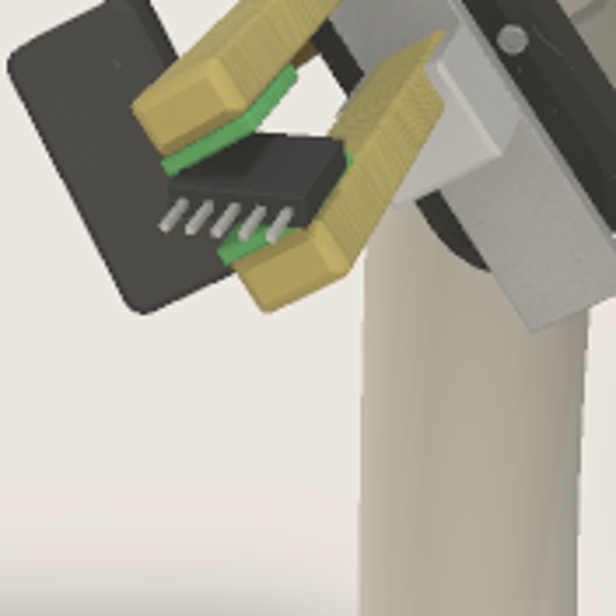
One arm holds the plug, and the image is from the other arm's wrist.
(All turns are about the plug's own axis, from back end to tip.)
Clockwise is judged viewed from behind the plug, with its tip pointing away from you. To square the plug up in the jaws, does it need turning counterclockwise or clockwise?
Clockwise
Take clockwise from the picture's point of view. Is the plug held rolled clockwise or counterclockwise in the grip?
Clockwise
